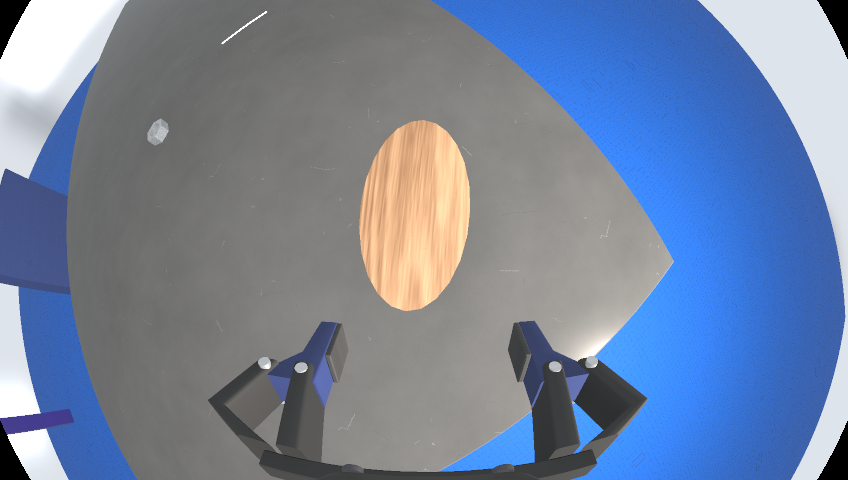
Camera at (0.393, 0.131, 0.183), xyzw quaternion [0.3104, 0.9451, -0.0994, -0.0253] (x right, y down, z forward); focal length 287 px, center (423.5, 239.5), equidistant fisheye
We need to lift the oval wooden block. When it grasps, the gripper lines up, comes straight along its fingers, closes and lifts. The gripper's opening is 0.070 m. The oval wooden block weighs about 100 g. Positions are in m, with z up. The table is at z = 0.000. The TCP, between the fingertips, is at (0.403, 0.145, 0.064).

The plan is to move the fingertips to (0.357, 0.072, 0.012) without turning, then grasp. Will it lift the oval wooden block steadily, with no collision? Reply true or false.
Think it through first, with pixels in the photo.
Open fingertips: (365, 190) and (473, 189)
Their height above the table: 0.012 m
Way in: clear.
The fingers overlap it by 0.028 m from their tips.
Width at the pads: 0.062 m
Once gripped, the pads press on it head-on.
Weight: about 100 g
Center of mass: (415, 213)
The pads can hold that.
Answer: true

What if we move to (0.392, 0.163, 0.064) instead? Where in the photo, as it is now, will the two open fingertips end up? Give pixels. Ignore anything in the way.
(390, 358) and (551, 351)

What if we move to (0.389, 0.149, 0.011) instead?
(392, 319) and (507, 317)

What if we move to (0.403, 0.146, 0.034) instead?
(362, 332) and (496, 331)

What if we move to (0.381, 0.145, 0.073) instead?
(382, 309) and (556, 305)
